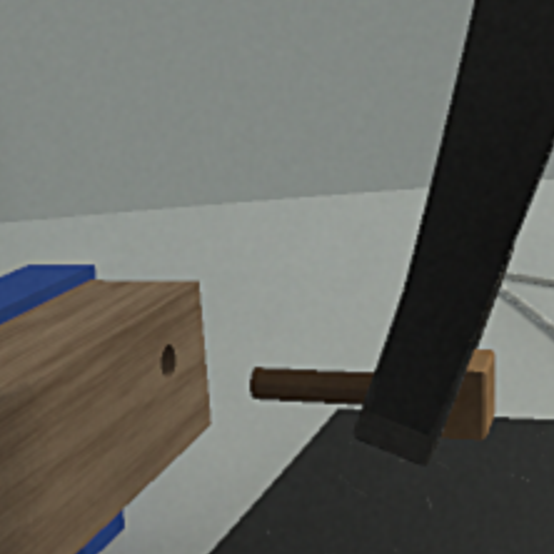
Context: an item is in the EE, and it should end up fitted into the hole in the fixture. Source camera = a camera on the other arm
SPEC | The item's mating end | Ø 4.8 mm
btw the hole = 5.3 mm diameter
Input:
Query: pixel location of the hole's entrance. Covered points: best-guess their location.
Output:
(168,361)
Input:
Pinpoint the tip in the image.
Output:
(255,383)
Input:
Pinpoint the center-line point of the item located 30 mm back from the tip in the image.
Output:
(457,392)
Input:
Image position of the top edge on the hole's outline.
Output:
(169,344)
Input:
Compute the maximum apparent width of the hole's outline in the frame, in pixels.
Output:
35 px
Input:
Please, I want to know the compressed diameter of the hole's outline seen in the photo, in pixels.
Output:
15 px
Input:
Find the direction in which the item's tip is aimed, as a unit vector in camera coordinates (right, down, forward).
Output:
[-0.92, -0.01, 0.39]
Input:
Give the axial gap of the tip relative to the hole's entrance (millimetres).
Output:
13.9 mm
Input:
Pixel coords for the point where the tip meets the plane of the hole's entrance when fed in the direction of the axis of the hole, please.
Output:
(170,379)
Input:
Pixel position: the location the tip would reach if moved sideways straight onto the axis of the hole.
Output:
(254,365)
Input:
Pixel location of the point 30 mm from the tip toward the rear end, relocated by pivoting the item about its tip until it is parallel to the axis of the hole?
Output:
(457,391)
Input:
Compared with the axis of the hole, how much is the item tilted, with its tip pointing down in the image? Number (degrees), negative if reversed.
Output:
0
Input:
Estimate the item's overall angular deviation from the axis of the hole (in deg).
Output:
1°
